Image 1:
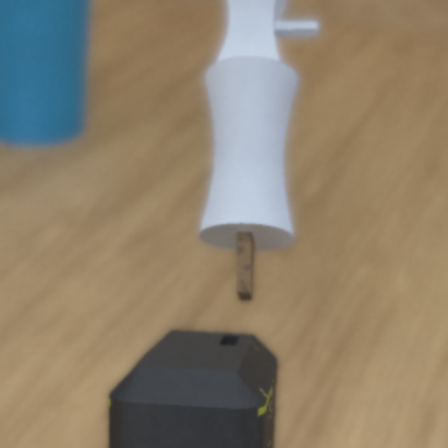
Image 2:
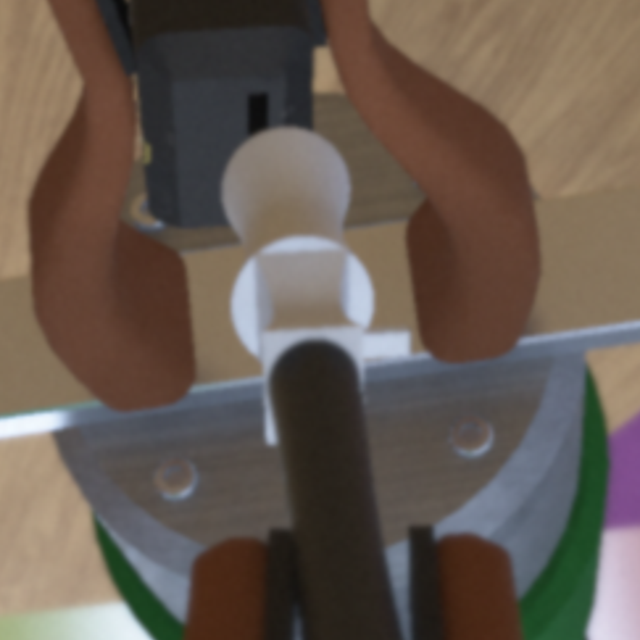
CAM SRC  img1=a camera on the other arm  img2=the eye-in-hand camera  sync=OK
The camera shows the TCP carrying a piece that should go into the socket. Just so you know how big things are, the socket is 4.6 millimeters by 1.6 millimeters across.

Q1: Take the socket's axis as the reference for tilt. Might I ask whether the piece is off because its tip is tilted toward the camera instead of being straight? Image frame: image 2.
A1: No
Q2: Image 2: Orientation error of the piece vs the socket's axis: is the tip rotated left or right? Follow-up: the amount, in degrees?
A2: 0°
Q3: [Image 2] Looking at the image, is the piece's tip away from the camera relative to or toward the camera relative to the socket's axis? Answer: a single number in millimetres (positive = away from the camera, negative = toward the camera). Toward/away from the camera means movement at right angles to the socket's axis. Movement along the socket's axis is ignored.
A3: 0.2
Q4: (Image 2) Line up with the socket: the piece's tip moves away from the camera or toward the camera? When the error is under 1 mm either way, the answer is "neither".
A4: neither
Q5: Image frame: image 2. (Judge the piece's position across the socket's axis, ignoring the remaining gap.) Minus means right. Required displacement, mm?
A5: 1.2 mm
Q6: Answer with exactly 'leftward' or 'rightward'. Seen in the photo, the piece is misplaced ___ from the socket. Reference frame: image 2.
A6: rightward
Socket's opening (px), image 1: (229, 340)
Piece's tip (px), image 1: (244, 296)
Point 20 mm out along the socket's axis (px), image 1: (237, 119)
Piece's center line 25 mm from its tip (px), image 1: (252, 39)
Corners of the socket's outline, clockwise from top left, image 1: (224, 335), (240, 336), (235, 345), (218, 344)
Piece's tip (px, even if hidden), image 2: (281, 155)
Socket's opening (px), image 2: (258, 114)
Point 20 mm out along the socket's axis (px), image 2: (288, 330)
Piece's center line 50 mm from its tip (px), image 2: (345, 598)
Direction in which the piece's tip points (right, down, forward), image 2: [-0.12, -0.53, 0.84]
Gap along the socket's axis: 4.2 mm
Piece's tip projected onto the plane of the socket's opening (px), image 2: (274, 114)
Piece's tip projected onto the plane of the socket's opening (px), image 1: (242, 341)
